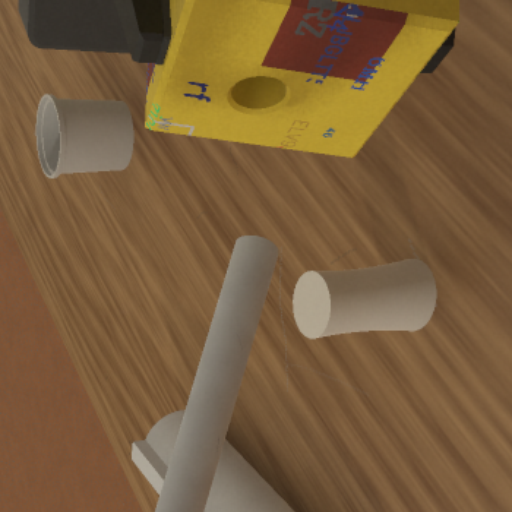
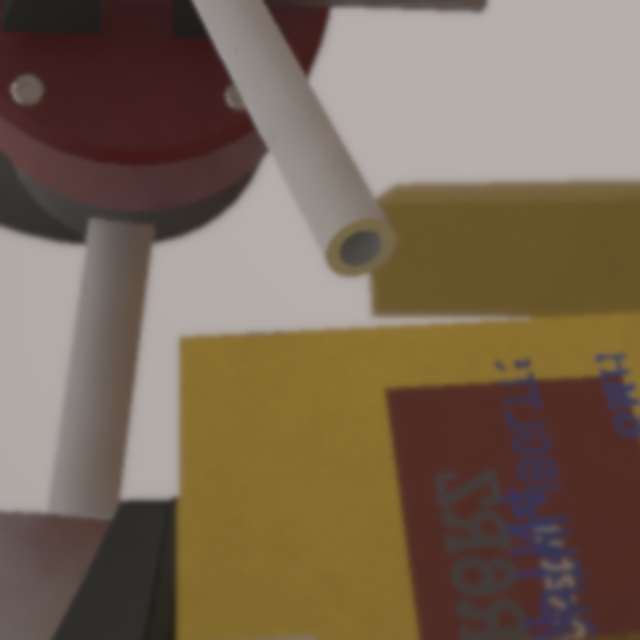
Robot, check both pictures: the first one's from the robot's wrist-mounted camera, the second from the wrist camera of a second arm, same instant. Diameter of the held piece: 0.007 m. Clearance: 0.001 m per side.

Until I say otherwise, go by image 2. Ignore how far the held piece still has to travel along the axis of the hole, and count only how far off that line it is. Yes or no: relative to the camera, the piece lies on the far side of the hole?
Yes
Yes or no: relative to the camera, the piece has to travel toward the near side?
Yes
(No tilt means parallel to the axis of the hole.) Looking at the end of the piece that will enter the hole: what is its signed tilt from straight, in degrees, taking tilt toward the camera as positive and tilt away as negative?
-2°
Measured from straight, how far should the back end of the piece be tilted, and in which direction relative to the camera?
2°, away from the camera
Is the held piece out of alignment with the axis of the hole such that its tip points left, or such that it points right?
Right
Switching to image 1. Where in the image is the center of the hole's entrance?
(258, 96)
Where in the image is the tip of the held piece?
(257, 247)
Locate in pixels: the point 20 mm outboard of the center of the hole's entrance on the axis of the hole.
(255, 211)
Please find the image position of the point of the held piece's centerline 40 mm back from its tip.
(186, 486)
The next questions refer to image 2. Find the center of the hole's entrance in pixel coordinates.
(393, 451)
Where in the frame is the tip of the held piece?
(360, 248)
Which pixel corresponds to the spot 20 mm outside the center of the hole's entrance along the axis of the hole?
(370, 282)
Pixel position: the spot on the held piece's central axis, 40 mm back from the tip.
(241, 27)
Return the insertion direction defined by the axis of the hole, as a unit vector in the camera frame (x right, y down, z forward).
[0.15, 0.57, -0.81]
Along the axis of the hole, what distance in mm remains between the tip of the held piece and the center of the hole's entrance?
27.0 mm
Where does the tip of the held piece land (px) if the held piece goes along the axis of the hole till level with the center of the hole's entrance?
(390, 468)
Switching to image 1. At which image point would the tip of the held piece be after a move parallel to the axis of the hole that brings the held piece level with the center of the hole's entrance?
(261, 88)
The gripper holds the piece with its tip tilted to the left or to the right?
The tip is tilted to the right.
